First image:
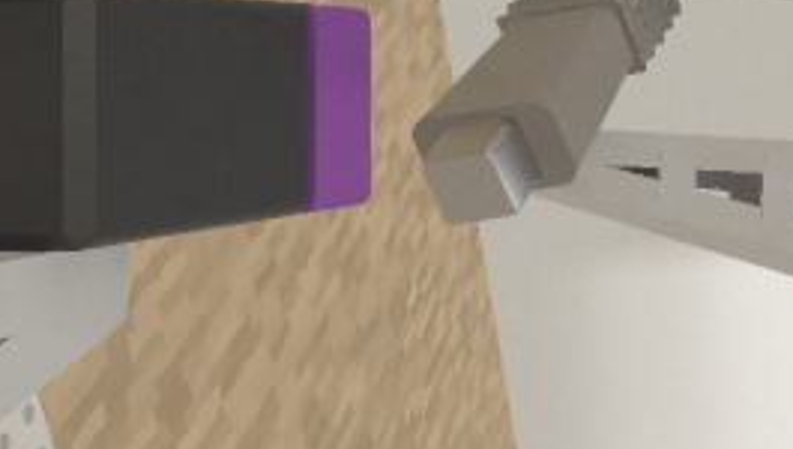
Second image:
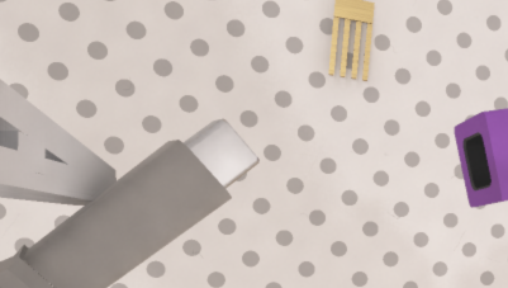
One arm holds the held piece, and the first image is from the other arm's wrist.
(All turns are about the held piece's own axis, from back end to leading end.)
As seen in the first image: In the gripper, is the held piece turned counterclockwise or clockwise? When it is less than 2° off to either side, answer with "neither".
Counterclockwise
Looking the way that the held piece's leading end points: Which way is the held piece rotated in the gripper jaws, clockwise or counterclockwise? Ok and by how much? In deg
10° clockwise
